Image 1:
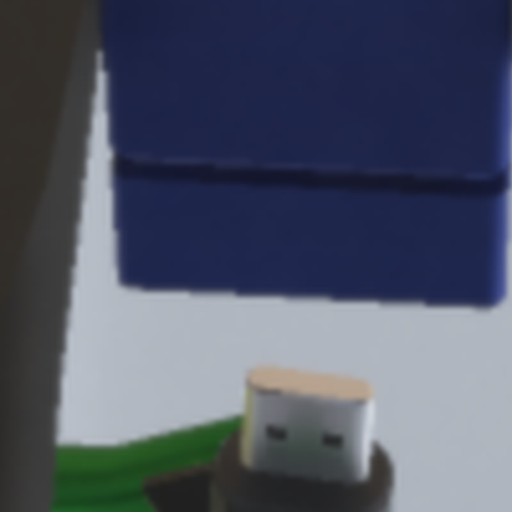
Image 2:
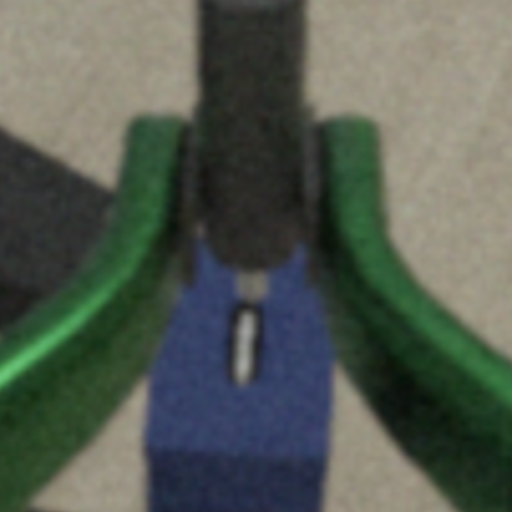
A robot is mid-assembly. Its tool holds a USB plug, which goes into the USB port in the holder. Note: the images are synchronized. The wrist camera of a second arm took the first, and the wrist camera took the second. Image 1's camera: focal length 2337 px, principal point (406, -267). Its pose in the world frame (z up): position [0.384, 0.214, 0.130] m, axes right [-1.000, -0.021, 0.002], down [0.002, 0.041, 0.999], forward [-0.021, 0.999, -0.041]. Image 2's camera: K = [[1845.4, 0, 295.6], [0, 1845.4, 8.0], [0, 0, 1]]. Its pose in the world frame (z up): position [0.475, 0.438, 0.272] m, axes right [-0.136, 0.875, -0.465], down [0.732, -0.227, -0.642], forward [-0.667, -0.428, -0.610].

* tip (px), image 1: (310, 382)
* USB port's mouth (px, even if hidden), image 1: (322, 204)
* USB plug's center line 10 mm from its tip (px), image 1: (302, 500)
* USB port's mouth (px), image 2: (244, 341)
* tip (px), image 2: (252, 259)
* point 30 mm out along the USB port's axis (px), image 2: (254, 138)
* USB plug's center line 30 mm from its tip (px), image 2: (252, 42)
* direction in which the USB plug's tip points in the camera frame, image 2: [-0.02, 0.62, 0.78]
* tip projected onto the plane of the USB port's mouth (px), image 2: (248, 351)
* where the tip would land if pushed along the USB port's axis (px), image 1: (307, 200)

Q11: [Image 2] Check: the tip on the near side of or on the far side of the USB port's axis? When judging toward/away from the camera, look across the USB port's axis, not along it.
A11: near side

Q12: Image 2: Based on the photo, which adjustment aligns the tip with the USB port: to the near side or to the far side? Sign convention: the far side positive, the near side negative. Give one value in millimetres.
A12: +1.0

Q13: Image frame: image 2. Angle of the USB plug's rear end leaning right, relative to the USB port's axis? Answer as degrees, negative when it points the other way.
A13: -2

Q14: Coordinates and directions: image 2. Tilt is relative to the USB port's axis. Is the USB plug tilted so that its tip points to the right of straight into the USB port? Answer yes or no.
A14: yes

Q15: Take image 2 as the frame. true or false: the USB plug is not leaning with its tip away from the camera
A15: false

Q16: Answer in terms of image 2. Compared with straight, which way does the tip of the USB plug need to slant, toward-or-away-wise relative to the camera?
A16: Toward the camera
